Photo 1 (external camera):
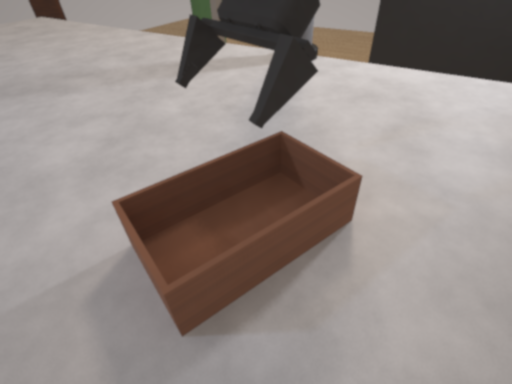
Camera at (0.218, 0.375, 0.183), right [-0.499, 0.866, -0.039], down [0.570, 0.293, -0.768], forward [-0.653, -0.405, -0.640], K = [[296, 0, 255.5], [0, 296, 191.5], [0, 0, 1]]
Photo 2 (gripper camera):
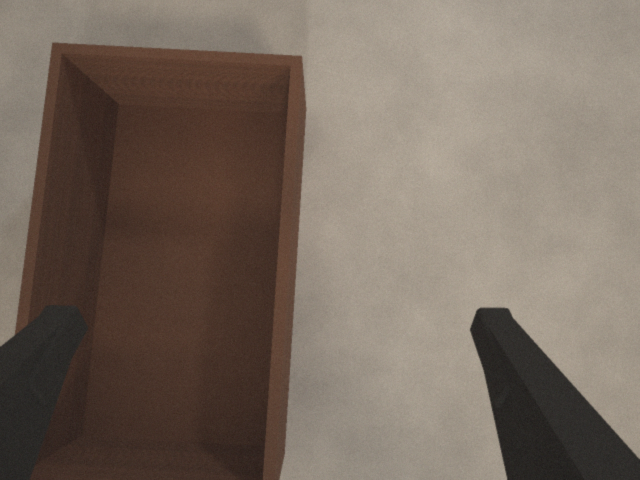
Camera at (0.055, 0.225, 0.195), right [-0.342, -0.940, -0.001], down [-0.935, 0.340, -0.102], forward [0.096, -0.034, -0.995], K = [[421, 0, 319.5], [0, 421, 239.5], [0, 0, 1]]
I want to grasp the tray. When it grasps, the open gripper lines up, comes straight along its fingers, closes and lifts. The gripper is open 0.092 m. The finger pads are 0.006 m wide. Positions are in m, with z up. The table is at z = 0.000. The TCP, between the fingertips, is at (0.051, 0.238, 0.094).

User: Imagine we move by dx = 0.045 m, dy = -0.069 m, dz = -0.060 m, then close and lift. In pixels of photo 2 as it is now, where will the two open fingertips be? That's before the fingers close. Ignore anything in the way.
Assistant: (304, 134) and (538, 135)

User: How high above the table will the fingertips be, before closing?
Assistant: 0.034 m

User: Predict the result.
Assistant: A finger hits the tray on the way in.

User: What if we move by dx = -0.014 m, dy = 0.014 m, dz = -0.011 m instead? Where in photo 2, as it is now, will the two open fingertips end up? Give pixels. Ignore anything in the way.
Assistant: (73, 382) and (428, 384)

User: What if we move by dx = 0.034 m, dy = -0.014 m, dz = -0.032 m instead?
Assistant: (151, 193) and (436, 195)

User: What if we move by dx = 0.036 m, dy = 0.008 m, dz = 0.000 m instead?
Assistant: (9, 187) and (385, 188)
